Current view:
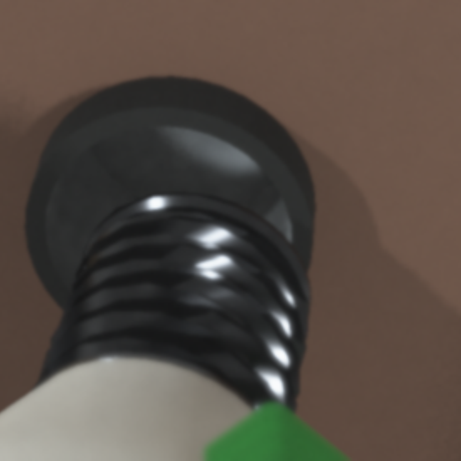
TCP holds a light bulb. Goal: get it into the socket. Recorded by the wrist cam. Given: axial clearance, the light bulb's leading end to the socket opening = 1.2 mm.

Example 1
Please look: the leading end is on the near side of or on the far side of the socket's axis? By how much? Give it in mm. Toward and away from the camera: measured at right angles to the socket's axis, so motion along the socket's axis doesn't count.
2.4 mm to the far side
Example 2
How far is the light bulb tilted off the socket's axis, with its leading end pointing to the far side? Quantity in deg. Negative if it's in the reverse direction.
-7
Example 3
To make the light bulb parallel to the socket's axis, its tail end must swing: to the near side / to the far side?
near side
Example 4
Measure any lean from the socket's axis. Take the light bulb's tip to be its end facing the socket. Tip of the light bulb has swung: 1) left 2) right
2
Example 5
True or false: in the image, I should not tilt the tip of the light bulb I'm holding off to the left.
False
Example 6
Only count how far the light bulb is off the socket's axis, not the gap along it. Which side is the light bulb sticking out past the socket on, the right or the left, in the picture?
right
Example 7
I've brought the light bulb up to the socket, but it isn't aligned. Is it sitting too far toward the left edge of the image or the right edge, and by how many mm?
The right edge, 2.6 mm
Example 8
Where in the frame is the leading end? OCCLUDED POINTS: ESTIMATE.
[197, 281]
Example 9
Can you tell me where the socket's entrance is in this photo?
[167, 235]
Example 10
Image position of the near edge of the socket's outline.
[185, 128]
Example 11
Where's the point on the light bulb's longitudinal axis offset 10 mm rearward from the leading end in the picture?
[170, 382]
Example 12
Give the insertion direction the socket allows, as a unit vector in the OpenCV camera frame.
[0.10, -0.34, 0.93]
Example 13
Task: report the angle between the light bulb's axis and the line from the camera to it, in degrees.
42
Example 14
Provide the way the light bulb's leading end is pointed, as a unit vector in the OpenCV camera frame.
[0.18, -0.44, 0.88]
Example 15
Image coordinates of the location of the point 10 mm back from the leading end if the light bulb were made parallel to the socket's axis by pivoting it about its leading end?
[183, 370]
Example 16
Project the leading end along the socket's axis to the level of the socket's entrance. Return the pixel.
[199, 270]
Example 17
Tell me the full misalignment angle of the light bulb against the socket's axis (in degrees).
8
